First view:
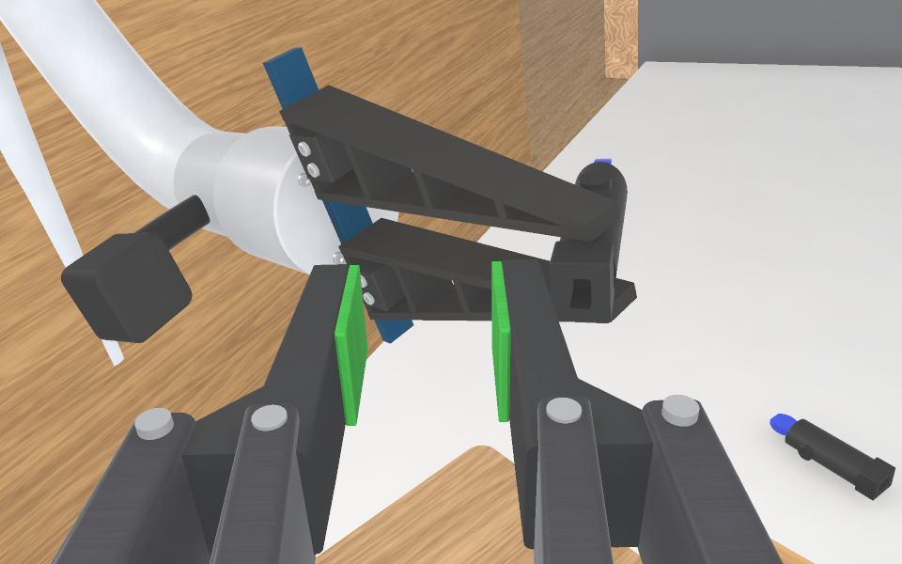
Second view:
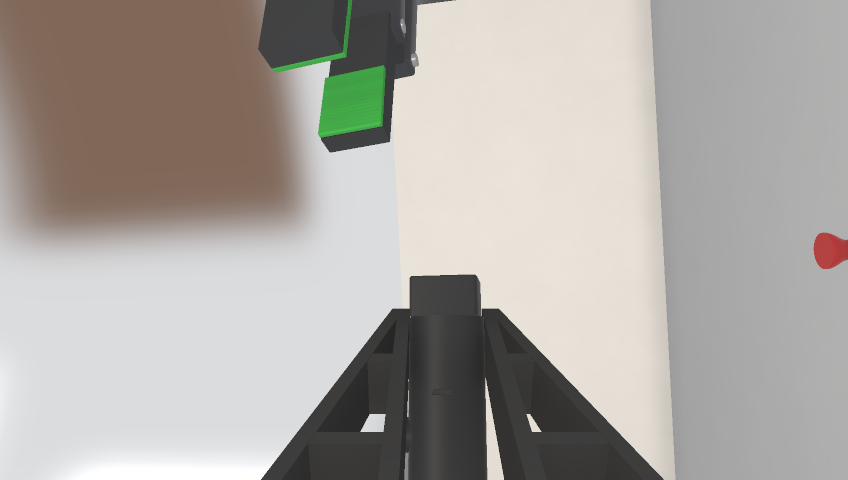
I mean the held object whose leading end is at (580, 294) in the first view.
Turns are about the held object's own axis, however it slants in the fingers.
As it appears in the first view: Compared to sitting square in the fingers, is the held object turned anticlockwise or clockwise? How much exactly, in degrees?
clockwise, 10.2°
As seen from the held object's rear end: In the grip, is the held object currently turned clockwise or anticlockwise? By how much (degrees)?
anticlockwise, 10.2°
